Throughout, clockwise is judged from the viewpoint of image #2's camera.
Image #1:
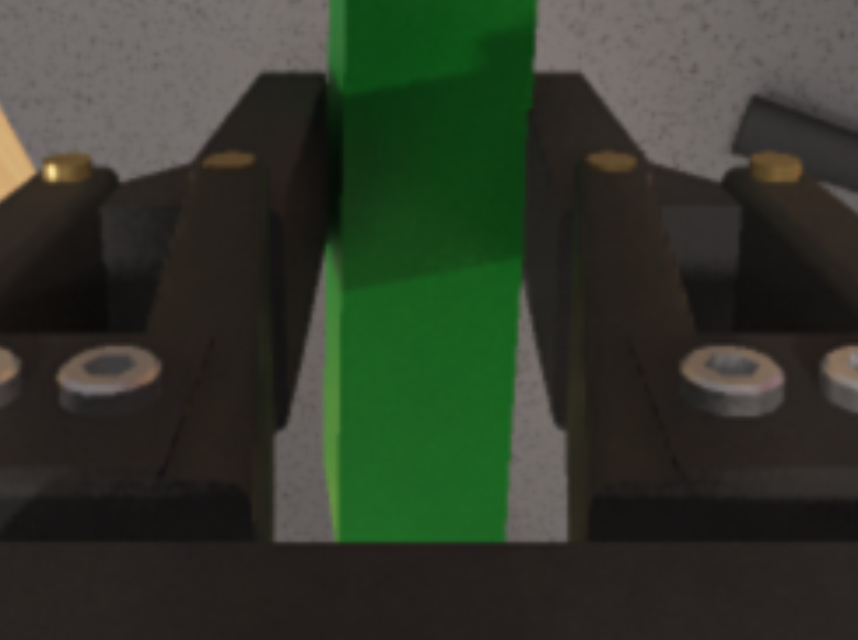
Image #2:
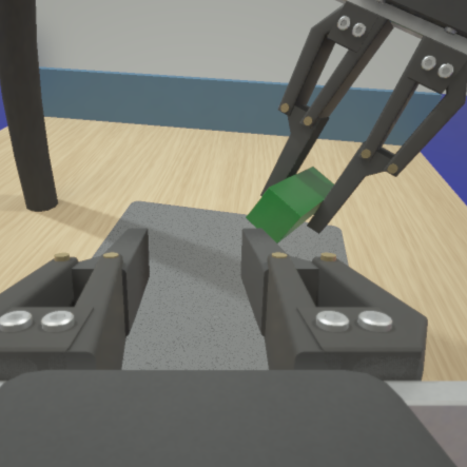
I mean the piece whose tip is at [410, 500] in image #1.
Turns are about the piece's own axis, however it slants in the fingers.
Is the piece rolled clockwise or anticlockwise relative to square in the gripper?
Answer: clockwise
